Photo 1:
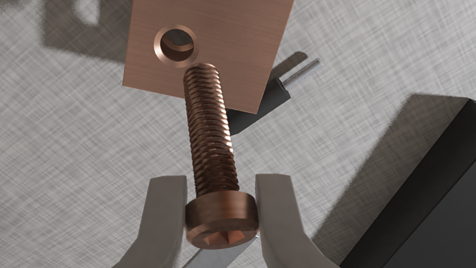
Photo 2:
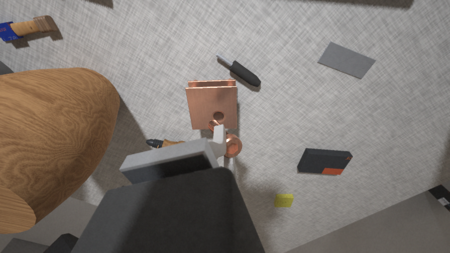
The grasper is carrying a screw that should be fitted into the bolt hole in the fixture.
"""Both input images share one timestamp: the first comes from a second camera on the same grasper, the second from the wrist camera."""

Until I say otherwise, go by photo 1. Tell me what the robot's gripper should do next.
Tilt the screw's tail end 11° left and 21° towards the camera, pivoting on its tip. Move the screw 8.2 mm left and 3.1 mm away from the camera. Then guide it straight in.

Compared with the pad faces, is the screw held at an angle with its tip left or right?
left
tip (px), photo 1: (201, 74)
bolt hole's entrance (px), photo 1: (176, 46)
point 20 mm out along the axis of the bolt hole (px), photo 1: (170, 72)
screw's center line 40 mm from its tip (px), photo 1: (220, 214)
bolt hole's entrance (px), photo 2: (218, 116)
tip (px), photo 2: (213, 124)
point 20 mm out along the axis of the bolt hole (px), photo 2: (217, 128)
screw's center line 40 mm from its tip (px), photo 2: (229, 145)
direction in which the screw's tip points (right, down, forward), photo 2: [-0.34, -0.36, 0.87]
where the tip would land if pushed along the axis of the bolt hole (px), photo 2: (214, 110)
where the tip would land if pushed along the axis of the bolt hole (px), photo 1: (203, 42)
